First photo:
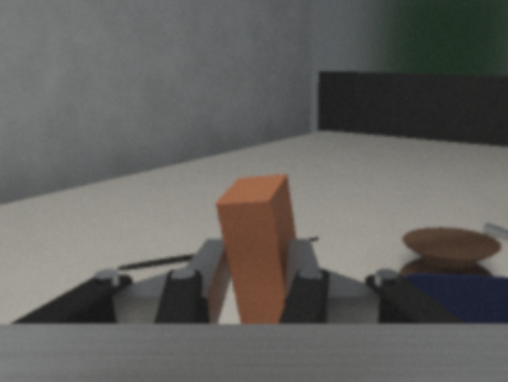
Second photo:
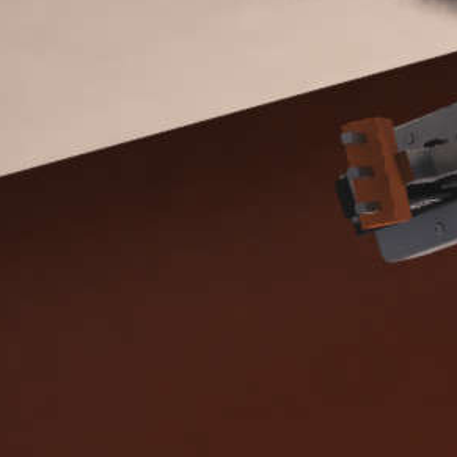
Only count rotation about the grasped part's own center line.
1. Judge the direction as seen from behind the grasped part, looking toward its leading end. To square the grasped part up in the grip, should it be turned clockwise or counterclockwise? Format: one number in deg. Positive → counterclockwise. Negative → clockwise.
-7.4
